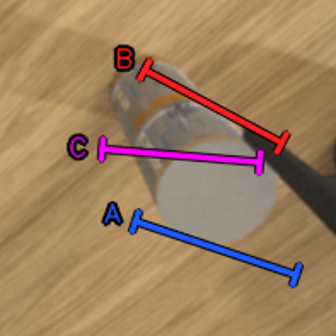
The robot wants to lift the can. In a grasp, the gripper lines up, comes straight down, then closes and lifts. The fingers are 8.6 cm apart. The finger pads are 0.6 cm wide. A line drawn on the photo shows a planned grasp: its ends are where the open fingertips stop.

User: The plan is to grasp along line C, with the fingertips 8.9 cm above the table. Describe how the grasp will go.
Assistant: It's held firmly, and lifts cleanly.
